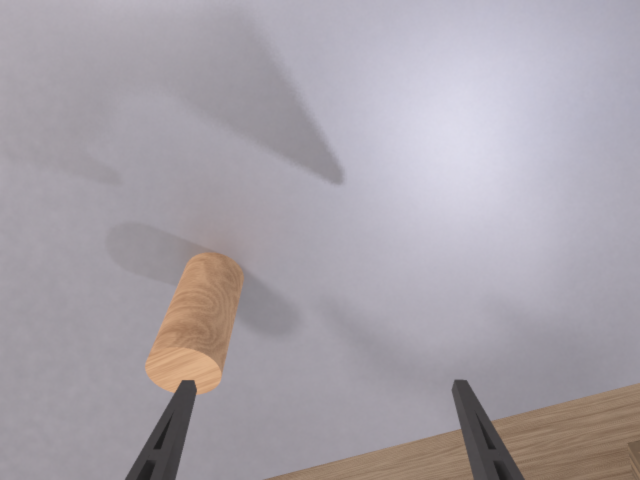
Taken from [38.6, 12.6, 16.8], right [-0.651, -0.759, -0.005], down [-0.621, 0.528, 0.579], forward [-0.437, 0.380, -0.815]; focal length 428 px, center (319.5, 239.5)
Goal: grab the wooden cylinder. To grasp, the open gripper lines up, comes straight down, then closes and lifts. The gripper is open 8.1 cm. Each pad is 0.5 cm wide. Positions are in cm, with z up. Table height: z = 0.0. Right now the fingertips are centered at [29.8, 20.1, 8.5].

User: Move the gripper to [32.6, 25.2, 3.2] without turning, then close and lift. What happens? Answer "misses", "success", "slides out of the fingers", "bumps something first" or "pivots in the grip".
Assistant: slides out of the fingers

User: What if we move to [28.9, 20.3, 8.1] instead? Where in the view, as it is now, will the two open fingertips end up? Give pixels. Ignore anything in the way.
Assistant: [215, 392] and [457, 392]

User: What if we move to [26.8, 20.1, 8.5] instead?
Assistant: [262, 425] and [497, 425]

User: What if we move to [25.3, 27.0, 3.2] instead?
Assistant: [200, 393] and [355, 393]

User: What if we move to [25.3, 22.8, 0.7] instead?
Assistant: [263, 320] and [415, 319]

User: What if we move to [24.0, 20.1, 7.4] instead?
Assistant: [315, 429] and [521, 429]

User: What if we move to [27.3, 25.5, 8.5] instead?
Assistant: [154, 471] and [362, 471]

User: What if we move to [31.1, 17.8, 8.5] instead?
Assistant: [212, 332] and [499, 331]
